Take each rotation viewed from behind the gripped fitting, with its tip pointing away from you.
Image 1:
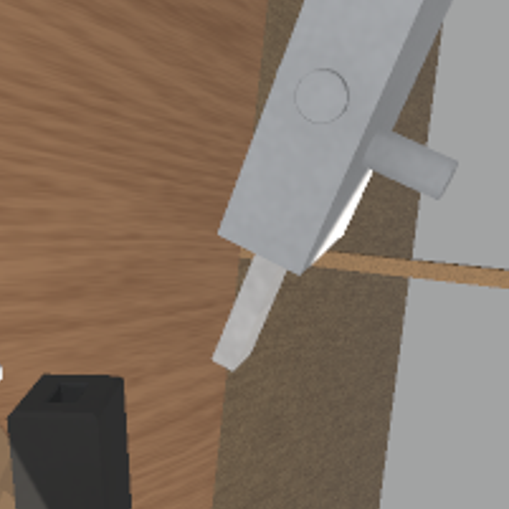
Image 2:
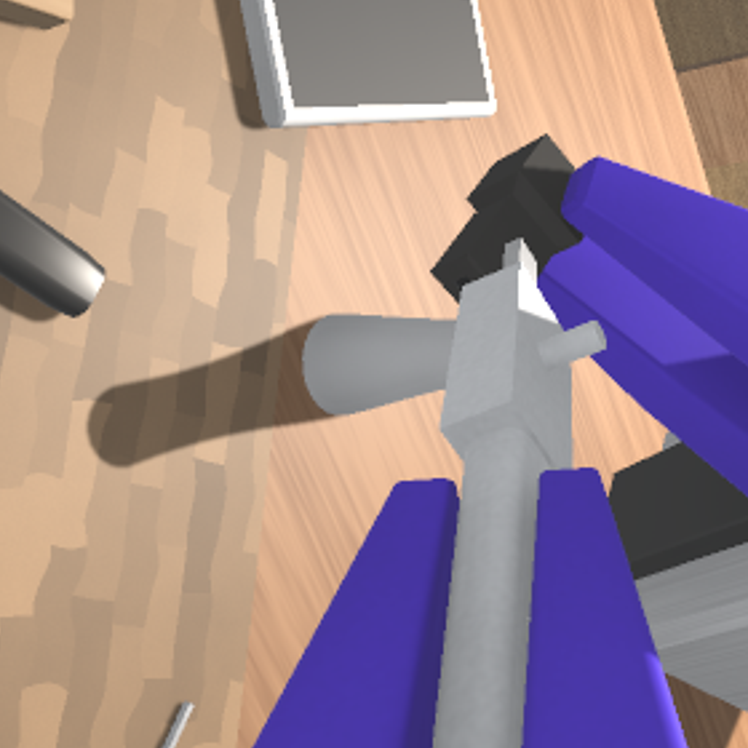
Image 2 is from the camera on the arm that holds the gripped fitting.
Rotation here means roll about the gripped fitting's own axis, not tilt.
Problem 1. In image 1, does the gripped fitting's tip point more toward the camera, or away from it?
Away
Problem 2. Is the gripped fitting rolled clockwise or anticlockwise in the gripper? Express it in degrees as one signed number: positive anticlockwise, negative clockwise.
+21
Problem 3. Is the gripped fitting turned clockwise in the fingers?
No
